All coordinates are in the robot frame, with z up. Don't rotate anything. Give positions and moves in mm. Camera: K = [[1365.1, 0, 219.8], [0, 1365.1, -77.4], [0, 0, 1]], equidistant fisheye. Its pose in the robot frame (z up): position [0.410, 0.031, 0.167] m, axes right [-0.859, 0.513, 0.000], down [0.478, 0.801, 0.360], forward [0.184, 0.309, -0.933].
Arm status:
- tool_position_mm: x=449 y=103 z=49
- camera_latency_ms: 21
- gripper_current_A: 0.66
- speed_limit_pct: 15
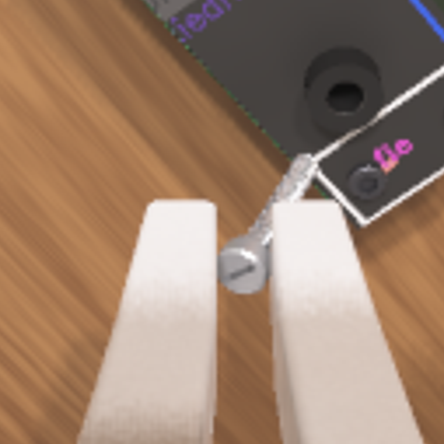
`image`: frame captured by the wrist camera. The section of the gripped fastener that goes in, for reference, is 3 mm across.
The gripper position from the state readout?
x=449 y=103 z=49
